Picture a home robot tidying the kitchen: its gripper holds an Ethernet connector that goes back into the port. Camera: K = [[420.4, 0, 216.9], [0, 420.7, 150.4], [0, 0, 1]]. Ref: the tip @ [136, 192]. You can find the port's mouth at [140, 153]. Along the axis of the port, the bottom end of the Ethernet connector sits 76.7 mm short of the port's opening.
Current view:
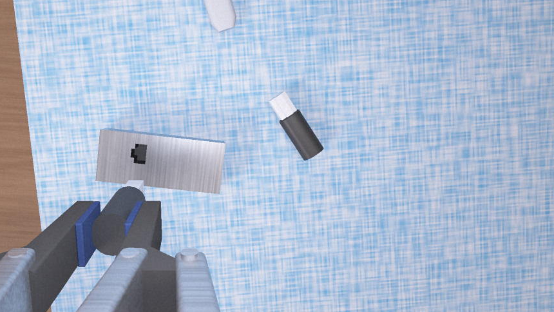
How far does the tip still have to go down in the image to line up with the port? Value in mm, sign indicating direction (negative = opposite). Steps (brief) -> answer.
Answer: Tip at [136, 192], port at [140, 153]
Gap along the axis ≈ 76.7 mm
Pushed straight in, it lands at [155, 168]
Its miss has a component of 14.3 px down in the image
Scale that way ≈ 1.59 px/mm
Offset = 14.3 / 1.59 = 9.0 mm
Answer: -9.0
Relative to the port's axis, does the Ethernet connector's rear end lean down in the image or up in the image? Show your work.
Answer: Tip at [136, 192]
30 mm back along its center line: [121, 217]
If it were straight, that would be at [124, 208]
The difference has a component of 9.2 px down in the image
At about 2.61 px/mm, that's 9.2 / 2.61 = 3.5 mm
Its rear end leans asin(3.5 / 30) = 7° that way, so its tip points up in the image
Answer: Down
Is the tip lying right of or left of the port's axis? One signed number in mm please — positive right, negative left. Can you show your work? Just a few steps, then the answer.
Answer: Tip at [136, 192], port at [140, 153]
Gap along the axis ≈ 76.7 mm
Pushed straight in, it lands at [155, 168]
Its miss has a component of 14.9 px right
Scale that way ≈ 1.61 px/mm
Offset = 14.9 / 1.61 = 9.3 mm
Answer: 9.3
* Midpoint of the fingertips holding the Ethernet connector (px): [119, 220]
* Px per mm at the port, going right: 1.6
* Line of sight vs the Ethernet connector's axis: 21°
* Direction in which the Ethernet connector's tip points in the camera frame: [0.00, -0.22, 0.98]
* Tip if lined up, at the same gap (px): [115, 172]
